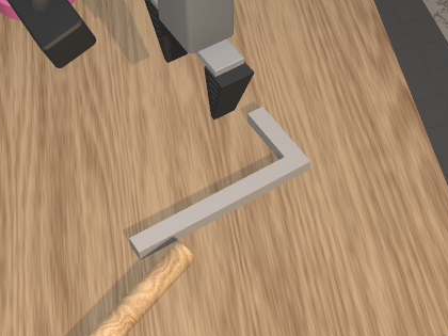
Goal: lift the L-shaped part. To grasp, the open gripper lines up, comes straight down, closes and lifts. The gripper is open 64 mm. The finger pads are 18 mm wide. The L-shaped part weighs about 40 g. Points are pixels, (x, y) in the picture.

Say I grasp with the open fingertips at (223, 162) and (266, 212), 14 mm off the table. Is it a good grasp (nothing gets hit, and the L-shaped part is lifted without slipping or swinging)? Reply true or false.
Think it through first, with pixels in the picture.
Way in: clear.
Between the pads: nothing. They close 2 mm short of it.
Answer: false
